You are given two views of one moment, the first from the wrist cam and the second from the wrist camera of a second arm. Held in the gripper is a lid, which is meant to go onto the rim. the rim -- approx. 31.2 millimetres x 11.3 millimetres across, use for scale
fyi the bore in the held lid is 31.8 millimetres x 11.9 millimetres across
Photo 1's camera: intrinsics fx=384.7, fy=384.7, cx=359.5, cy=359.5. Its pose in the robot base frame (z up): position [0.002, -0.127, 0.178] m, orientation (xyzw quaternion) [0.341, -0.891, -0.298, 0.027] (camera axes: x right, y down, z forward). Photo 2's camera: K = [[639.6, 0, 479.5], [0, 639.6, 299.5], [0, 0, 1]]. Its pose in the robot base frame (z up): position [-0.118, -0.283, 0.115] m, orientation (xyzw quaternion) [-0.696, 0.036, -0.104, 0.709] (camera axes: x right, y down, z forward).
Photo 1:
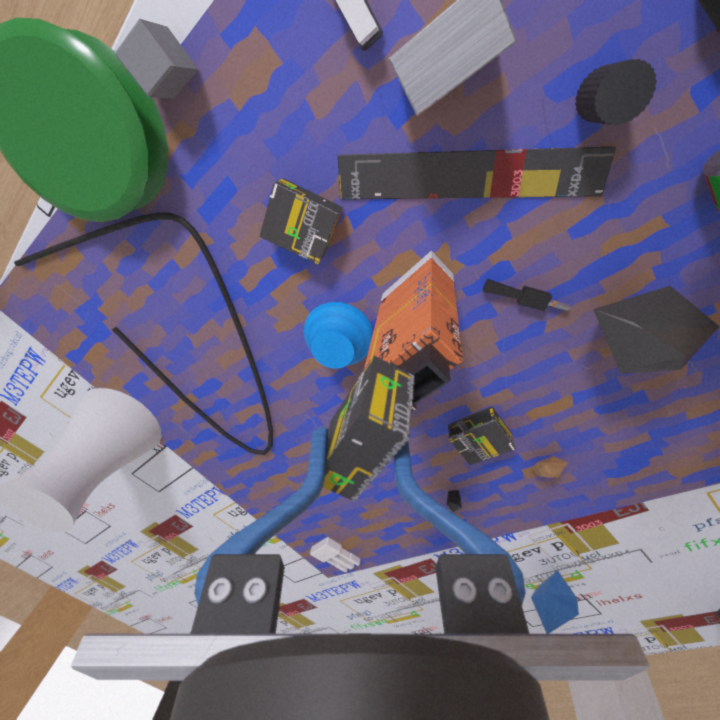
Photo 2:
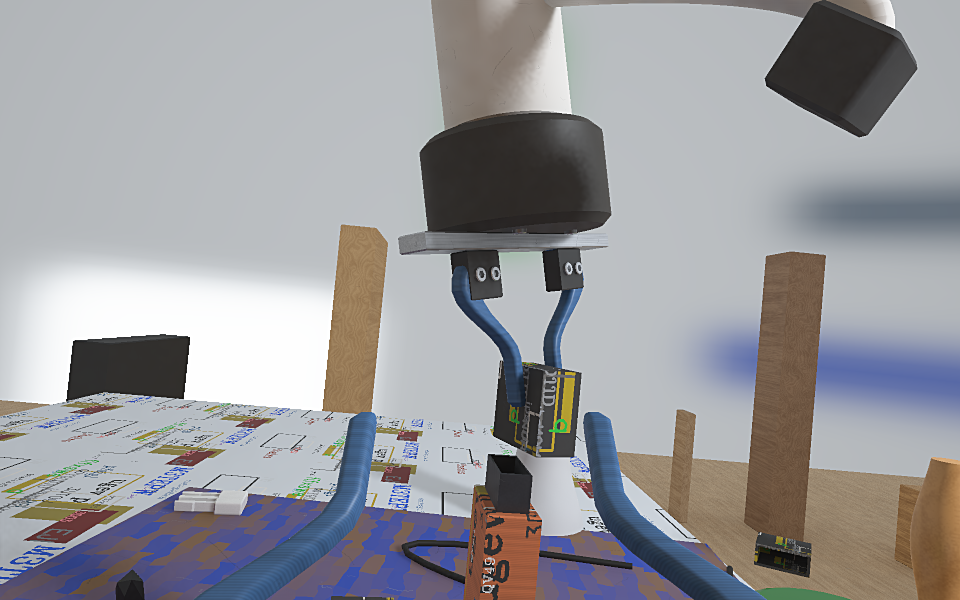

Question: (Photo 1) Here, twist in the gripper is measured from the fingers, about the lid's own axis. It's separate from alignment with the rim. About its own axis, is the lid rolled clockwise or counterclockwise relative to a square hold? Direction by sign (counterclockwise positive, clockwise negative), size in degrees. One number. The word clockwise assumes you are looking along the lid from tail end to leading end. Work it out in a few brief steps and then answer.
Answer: Across its leading end, its midline runs from (351, 389) to (388, 407)
Square in the fingers, that would run from (348, 396) to (391, 400)
So it's rolled about 27° clockwise
=> -27
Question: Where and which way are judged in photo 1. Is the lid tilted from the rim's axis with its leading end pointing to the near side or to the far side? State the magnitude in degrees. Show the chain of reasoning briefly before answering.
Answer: If it were straight, the lid would be seen about 40° from end-on
It's seen about 40° from end-on
Its tail end leans 40 - 40 = 0°
=> 0 degrees
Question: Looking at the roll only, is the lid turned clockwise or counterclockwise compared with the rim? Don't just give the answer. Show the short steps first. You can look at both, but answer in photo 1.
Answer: Across its leading end, its midline runs from (351, 389) to (388, 407)
Matched to the rim, that would run from (354, 385) to (385, 411)
So it's rolled about 17° counterclockwise
=> Counterclockwise
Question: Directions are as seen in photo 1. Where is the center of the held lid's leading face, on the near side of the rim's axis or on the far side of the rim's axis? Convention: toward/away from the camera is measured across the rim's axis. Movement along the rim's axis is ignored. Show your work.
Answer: Photo 1: leading end at (370, 398), rim at (407, 393)
Photo 2: leading end at (531, 446), rim at (508, 464)
Let g be the gap along the axis, d the offset away from photo 1's camera, and s the offset to the right in photo 1
s ≈ -13.7 mm
In photo 1 it looks 3.3 mm out along the axis: 0.62 g + 0.78 d + 0.06 s = 3.3
In photo 2 it looks 7.5 mm out along the axis: 0.98 g + 0.14 d - 0.17 s = 7.5
Solving: g = 5.1 mm, d = 1.2 mm
=> Far side
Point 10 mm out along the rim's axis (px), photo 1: (406, 410)
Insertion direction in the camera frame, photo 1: [0.15, -0.55, 0.82]
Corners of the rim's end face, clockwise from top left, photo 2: (487, 453), (516, 455), (532, 476), (500, 474)
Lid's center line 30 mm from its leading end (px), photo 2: (538, 368)
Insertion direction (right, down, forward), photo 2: [-0.09, 1.00, -0.03]
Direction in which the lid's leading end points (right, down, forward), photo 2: [-0.09, 1.00, -0.03]
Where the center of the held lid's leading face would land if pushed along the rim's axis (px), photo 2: (530, 460)
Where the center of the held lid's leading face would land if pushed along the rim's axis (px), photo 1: (371, 389)
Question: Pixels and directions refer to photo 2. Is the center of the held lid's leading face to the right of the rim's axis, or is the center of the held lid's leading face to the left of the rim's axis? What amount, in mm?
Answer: Right, 7.7 mm
